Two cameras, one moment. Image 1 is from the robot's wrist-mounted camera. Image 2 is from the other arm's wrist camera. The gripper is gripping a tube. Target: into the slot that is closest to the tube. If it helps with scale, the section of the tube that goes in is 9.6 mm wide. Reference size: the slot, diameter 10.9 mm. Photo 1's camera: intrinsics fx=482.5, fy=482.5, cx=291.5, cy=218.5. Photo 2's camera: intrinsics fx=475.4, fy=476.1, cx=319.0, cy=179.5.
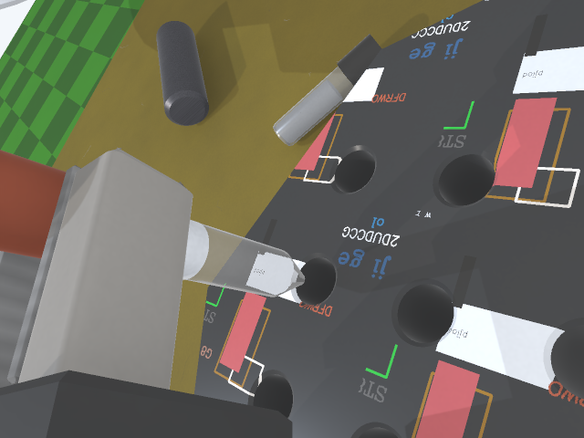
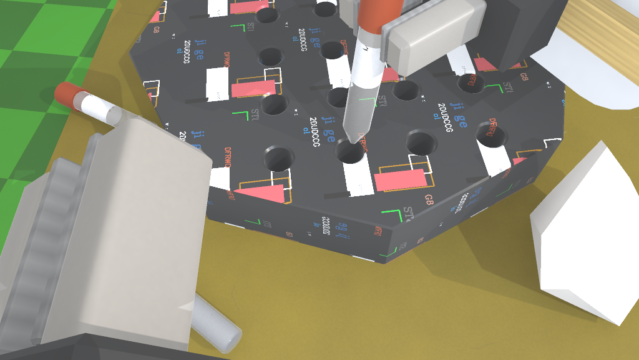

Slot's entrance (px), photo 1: (313, 279)
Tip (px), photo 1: (300, 279)
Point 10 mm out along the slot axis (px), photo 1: (284, 266)
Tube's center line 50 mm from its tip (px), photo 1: (78, 221)
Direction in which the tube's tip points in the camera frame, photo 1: [0.61, 0.25, 0.75]
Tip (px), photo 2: (353, 141)
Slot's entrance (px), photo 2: (349, 150)
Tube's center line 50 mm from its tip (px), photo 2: (376, 26)
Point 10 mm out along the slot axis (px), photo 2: (350, 134)
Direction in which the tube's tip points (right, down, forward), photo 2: [-0.07, 0.58, 0.81]
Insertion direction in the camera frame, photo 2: [0.04, 0.52, 0.85]
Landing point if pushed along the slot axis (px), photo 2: (352, 148)
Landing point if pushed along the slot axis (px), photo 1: (313, 285)

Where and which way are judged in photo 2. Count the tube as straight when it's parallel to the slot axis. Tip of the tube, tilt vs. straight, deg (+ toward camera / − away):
5°

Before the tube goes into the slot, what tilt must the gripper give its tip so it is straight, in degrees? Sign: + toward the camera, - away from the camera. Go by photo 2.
-5°

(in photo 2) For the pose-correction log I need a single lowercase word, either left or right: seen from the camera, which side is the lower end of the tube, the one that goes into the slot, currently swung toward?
left

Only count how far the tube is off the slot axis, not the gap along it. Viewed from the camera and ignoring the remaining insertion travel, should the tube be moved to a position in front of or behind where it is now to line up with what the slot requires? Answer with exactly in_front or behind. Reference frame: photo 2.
in_front

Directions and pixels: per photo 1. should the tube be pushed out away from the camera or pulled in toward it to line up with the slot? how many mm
pushed out away from the camera, 0.7 mm

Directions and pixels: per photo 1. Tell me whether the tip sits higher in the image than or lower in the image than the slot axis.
Lower

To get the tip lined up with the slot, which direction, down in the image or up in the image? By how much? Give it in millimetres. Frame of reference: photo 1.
Up, 1.1 mm
